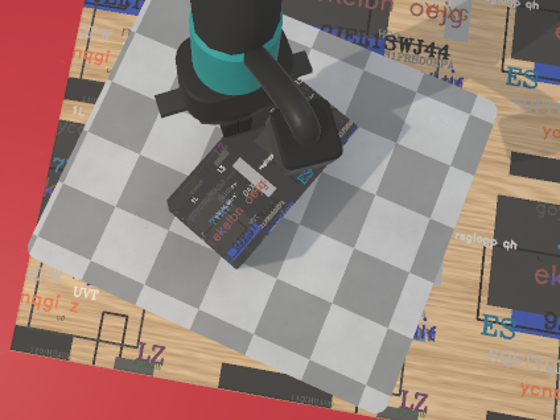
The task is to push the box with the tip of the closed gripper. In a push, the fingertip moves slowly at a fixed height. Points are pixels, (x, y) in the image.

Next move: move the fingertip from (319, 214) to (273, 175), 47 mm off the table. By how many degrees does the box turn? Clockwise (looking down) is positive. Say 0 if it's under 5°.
0
